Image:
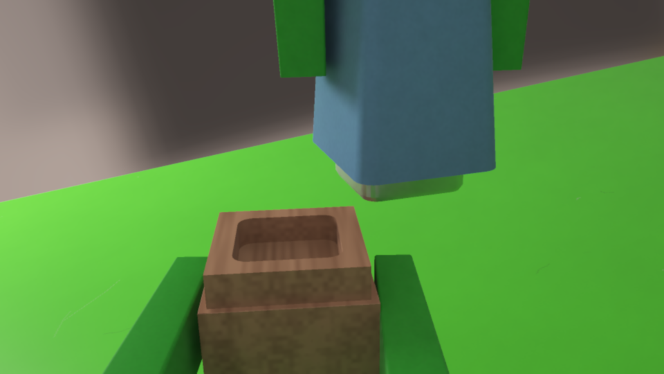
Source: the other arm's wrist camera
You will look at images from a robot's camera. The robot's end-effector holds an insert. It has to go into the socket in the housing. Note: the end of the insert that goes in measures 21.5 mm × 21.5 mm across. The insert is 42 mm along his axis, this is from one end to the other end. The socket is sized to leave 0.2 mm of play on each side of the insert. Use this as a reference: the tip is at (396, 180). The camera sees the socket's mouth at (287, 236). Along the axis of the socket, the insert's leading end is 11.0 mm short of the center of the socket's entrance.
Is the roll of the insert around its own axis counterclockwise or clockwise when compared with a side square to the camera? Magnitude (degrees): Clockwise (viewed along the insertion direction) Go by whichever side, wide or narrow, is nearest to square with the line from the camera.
counterclockwise, 23°

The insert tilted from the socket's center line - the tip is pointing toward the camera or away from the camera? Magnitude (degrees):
0°

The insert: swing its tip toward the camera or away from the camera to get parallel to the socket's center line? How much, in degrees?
0°

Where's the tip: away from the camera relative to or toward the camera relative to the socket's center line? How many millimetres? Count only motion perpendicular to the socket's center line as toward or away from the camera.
away, 3.0 mm

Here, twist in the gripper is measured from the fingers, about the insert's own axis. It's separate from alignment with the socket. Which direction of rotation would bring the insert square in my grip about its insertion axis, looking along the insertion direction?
Clockwise

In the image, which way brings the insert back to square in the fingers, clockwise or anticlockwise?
clockwise

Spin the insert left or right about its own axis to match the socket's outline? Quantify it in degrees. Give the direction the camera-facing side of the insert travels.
left, 13°

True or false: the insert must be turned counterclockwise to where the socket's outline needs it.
False
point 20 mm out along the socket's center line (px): (283, 144)
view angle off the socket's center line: 66°
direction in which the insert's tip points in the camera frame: [0.02, 0.94, 0.33]
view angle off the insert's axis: 71°
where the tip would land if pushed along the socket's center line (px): (396, 228)
